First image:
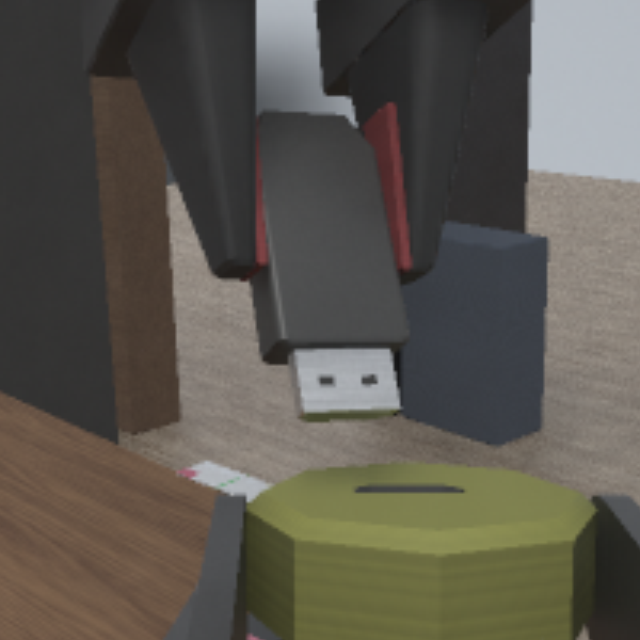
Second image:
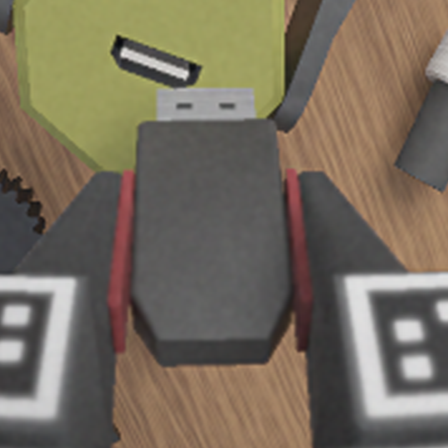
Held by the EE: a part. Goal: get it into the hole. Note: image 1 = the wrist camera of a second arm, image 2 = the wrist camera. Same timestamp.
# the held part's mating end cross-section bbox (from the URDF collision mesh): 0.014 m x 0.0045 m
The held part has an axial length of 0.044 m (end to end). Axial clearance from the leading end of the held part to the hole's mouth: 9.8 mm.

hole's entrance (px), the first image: (408, 489)
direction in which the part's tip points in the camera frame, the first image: [0.14, 0.94, -0.30]

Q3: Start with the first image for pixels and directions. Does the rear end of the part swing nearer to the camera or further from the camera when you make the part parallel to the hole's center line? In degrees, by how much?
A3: 24° nearer

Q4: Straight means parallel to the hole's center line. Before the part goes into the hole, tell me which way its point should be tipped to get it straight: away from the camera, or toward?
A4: Away
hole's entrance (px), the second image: (154, 64)
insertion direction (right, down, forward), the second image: [-0.05, -0.24, 0.97]
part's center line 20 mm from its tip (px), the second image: (208, 197)
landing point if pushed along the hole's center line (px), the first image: (346, 488)

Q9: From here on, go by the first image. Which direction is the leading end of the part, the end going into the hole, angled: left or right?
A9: right
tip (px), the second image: (205, 98)

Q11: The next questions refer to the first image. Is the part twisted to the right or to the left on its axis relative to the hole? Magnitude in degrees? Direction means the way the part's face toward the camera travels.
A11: 22° right

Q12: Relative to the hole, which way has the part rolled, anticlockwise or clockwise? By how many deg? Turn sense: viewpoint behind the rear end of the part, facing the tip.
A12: 22° anticlockwise
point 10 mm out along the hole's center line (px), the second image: (153, 79)
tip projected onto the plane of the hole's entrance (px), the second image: (203, 82)
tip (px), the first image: (347, 416)

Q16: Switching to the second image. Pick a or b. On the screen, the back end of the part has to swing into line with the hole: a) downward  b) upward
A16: b

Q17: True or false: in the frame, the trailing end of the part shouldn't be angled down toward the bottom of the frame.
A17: True
